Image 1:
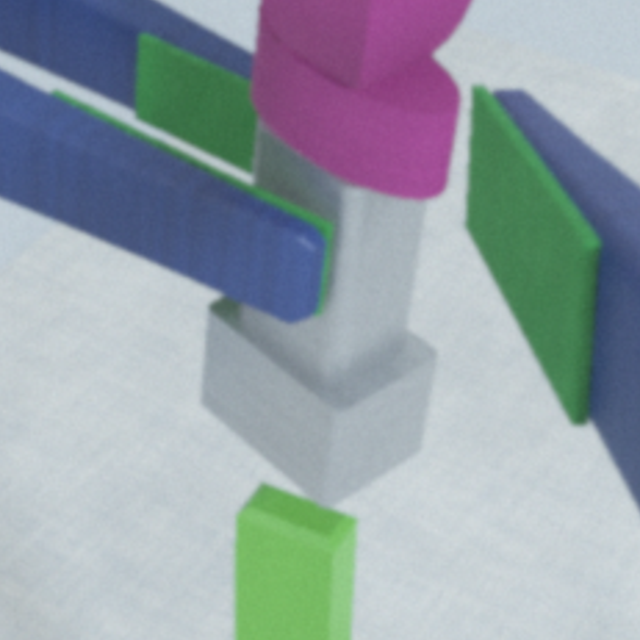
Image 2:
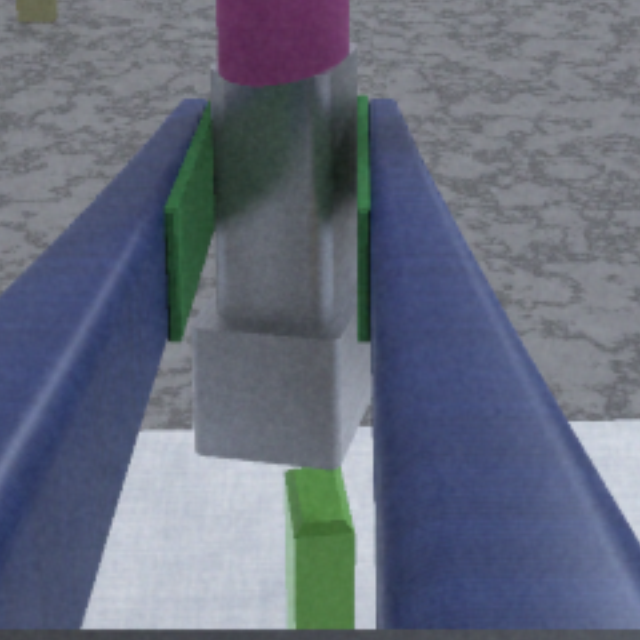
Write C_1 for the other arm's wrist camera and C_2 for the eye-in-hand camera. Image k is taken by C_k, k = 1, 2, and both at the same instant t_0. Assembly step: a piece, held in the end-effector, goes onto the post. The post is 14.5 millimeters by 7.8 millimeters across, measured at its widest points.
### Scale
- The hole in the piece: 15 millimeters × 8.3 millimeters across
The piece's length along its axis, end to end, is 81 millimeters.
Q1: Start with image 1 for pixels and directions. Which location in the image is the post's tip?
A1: [296, 509]
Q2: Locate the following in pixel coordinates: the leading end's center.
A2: [309, 426]
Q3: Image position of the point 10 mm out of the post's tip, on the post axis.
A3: [298, 453]
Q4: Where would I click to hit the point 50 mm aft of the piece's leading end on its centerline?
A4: [348, 112]
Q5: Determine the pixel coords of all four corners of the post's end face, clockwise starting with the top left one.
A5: [265, 482], [346, 513], [328, 538], [247, 506]
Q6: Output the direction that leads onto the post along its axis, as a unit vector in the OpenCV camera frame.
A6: [0.02, 0.85, 0.52]
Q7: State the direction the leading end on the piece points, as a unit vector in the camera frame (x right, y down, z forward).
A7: [-0.04, 0.83, 0.56]
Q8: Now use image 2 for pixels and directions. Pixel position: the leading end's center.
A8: [291, 415]
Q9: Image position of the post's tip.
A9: [318, 493]
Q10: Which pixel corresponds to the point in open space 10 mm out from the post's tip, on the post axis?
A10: [317, 426]
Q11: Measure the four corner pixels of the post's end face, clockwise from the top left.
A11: [293, 468], [332, 465], [344, 519], [302, 522]
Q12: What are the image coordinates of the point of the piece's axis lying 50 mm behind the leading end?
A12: [285, 29]
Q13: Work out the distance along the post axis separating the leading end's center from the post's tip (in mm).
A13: 12.0 mm
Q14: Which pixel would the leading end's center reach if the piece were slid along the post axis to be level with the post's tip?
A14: [292, 495]
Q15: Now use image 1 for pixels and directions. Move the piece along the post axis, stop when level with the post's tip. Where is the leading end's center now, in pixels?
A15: [306, 494]
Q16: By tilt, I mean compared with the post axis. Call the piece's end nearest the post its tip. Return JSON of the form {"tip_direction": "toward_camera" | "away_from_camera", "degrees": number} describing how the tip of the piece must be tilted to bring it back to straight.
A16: {"tip_direction": "toward_camera", "degrees": 2}
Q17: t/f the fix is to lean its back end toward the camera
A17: false
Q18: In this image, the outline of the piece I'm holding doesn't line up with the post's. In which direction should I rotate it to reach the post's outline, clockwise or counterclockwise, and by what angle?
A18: Counterclockwise, 20°.
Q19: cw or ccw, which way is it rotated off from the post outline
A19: cw
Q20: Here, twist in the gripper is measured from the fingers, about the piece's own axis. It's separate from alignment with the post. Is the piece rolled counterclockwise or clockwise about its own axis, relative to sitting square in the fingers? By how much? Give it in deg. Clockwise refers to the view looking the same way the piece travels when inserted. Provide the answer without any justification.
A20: Clockwise, 12°
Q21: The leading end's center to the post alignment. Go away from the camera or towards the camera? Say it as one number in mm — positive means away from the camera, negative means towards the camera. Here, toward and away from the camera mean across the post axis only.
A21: -3.1
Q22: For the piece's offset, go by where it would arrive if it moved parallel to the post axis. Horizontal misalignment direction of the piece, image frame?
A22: right
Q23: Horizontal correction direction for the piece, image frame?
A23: left
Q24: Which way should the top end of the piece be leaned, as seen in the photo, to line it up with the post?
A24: Left
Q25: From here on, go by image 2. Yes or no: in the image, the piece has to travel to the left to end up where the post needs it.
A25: No
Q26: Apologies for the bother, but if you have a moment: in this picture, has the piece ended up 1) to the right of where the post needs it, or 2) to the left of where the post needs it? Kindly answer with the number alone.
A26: 2
